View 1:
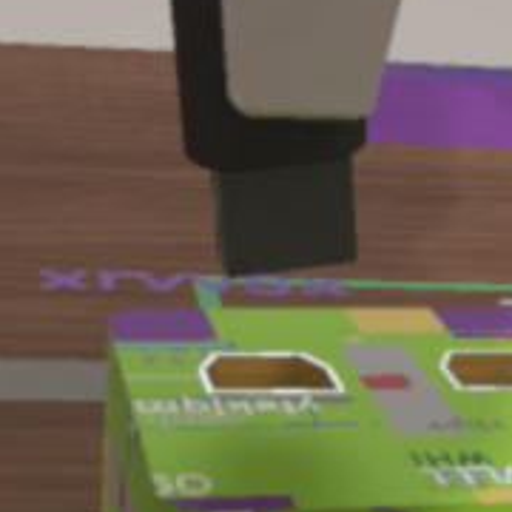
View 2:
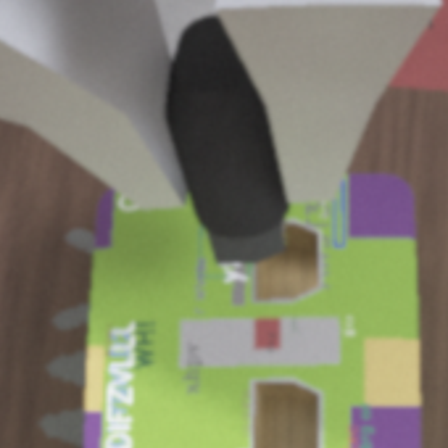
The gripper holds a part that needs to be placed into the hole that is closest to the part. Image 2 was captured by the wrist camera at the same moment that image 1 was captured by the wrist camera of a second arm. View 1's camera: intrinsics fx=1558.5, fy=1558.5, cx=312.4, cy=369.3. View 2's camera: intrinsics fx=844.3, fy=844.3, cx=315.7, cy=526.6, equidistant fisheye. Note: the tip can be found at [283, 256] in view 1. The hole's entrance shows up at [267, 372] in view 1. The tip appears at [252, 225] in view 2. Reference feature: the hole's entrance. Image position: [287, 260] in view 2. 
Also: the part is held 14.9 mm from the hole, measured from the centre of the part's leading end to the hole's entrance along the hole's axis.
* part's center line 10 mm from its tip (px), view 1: [276, 164]
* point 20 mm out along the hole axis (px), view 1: [279, 198]
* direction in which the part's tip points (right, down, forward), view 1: [0.06, 0.92, 0.39]
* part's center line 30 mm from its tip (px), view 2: [226, 99]
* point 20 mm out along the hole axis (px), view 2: [277, 211]
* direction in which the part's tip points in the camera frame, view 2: [0.04, 0.19, 0.98]
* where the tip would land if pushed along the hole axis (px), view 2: [261, 260]
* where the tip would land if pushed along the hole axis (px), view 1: [274, 387]
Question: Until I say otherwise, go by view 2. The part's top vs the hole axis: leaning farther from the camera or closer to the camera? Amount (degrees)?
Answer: farther, 8 deg
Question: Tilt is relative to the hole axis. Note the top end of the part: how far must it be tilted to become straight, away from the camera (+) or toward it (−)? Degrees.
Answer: -8°
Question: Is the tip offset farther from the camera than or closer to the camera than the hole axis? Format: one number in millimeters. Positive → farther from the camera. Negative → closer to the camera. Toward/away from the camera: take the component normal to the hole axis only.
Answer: 1.0
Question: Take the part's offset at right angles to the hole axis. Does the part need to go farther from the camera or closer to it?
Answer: Closer to the camera, by 1.0 mm.
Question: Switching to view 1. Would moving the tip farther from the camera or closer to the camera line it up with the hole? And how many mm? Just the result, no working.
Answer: farther, 4.2 mm
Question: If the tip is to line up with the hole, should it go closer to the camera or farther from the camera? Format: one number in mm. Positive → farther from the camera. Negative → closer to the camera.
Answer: 4.2
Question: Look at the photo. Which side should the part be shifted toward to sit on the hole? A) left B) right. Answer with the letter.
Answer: A
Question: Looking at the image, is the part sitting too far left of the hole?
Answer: No
